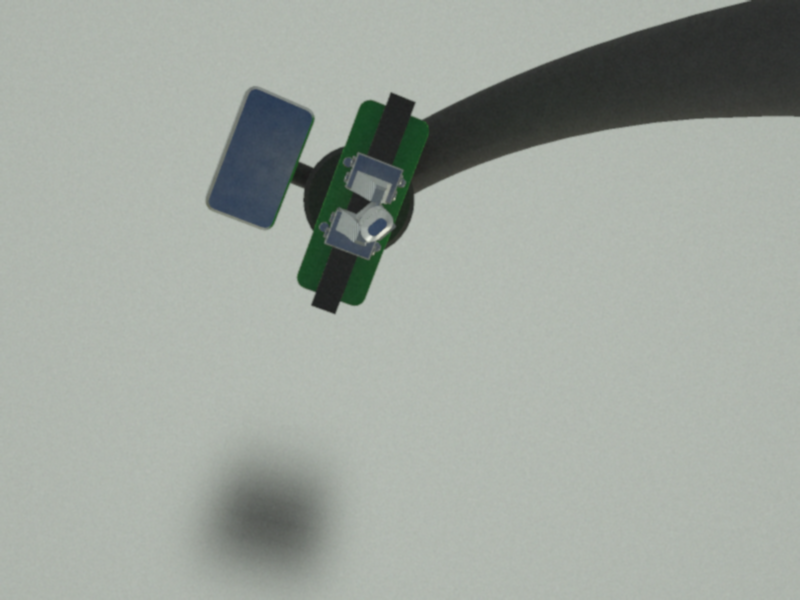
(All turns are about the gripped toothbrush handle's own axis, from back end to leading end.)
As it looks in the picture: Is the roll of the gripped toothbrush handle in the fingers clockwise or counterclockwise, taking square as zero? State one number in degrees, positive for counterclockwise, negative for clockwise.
-29

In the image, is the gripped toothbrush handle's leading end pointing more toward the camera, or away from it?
toward
